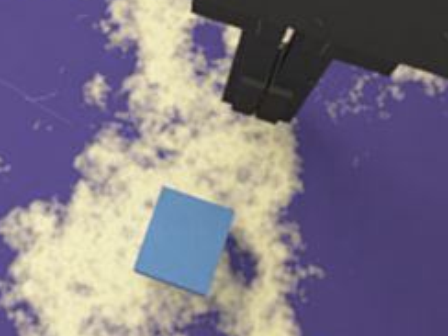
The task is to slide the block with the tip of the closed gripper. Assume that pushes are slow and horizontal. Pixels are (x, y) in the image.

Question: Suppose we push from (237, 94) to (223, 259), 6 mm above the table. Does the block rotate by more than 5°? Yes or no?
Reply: Yes
